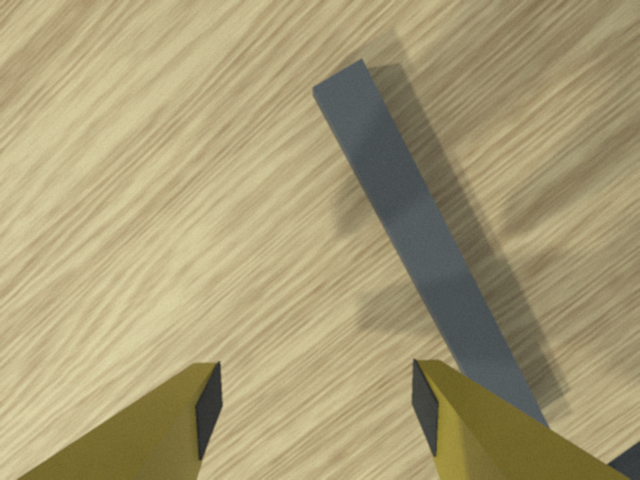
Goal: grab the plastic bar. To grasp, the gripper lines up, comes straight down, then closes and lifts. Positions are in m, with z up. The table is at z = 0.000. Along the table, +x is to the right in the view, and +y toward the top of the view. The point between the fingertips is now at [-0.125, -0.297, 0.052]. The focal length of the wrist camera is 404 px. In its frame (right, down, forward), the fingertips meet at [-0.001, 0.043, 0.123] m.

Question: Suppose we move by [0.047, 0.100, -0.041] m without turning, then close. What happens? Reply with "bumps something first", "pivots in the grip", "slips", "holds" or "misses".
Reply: bumps something first

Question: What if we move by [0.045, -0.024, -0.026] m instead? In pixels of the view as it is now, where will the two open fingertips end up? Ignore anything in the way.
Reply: [358, 406] and [510, 404]

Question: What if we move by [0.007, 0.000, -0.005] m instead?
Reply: [246, 375] and [429, 373]
